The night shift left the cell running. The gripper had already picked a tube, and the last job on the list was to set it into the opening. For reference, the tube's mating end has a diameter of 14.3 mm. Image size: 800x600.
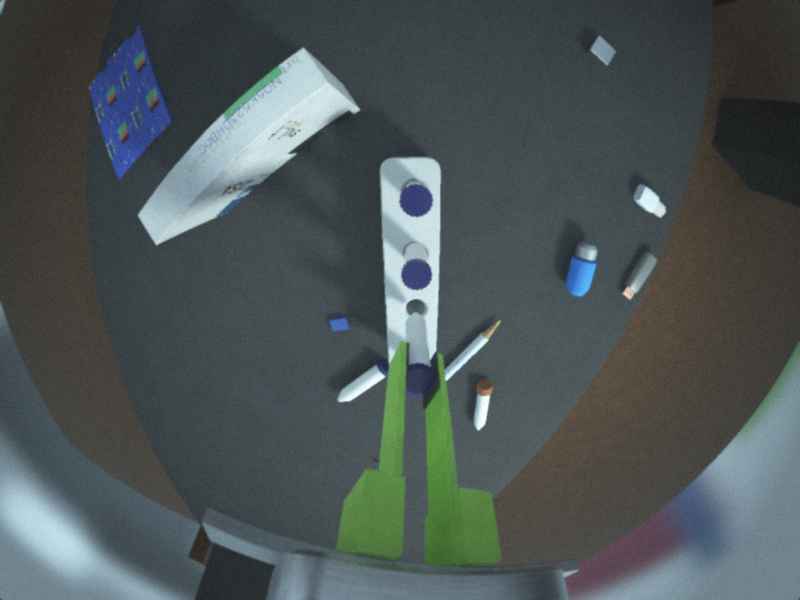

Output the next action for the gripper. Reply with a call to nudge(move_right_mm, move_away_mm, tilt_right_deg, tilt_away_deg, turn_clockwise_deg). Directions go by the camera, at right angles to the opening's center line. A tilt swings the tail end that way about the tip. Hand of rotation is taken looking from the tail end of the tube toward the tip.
nudge(0.2, -0.4, 0, 0, 0)
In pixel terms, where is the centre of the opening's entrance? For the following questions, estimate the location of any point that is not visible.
(415, 309)
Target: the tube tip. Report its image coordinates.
(415, 314)
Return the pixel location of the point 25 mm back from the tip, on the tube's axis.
(416, 333)
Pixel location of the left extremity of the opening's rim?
(405, 309)
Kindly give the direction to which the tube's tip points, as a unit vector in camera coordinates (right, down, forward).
[0.02, -0.45, 0.89]
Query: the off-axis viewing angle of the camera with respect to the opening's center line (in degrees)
28
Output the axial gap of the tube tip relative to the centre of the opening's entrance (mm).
7.6
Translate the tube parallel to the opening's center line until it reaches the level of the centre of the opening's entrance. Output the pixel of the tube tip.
(415, 309)
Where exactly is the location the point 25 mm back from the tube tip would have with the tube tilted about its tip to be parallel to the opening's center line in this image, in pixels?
(416, 333)
